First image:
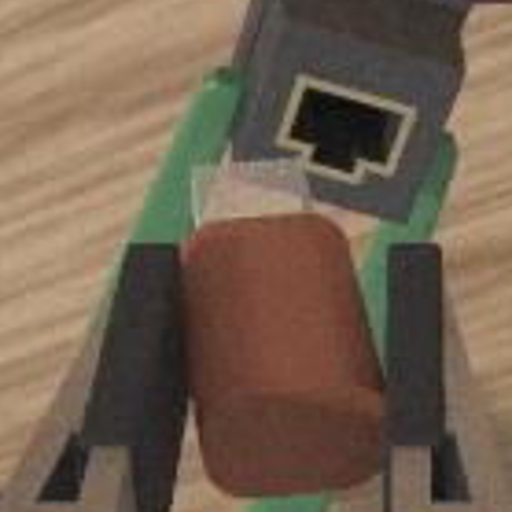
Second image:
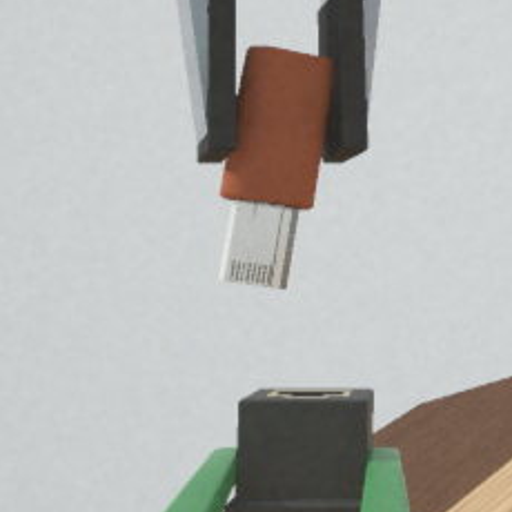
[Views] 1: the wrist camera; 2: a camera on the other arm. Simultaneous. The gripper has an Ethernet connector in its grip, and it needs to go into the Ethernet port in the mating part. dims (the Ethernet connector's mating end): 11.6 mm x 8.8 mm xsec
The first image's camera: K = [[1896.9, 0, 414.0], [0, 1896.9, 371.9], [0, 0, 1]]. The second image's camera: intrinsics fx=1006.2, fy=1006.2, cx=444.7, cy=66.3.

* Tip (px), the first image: [247, 187]
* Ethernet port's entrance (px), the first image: [346, 126]
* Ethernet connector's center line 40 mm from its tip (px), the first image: [293, 417]
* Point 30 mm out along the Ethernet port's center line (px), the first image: [352, 261]
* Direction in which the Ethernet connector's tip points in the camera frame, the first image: [-0.17, -0.59, 0.79]
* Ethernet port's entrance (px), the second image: [310, 393]
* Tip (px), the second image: [252, 284]
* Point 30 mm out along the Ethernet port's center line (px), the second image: [315, 226]
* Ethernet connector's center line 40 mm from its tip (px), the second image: [287, 75]
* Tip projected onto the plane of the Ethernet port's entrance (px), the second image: [247, 394]
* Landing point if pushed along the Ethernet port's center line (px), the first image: [250, 105]

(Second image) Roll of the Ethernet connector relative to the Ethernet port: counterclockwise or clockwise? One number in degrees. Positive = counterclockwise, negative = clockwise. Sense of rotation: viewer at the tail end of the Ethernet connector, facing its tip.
+19

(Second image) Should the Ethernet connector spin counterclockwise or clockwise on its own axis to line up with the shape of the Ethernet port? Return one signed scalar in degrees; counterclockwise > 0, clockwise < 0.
-19

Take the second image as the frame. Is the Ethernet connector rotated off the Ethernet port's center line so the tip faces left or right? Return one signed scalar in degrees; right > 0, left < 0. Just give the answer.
-7

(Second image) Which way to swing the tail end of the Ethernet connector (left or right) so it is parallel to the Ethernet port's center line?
Left

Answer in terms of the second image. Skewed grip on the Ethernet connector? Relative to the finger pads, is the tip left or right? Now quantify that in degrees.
Left, 10°

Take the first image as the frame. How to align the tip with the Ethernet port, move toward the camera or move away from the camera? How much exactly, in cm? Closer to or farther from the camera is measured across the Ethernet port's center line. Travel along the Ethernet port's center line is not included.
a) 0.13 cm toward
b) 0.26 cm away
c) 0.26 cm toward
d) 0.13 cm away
b

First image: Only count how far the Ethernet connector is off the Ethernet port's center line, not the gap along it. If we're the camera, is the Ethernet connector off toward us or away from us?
toward us
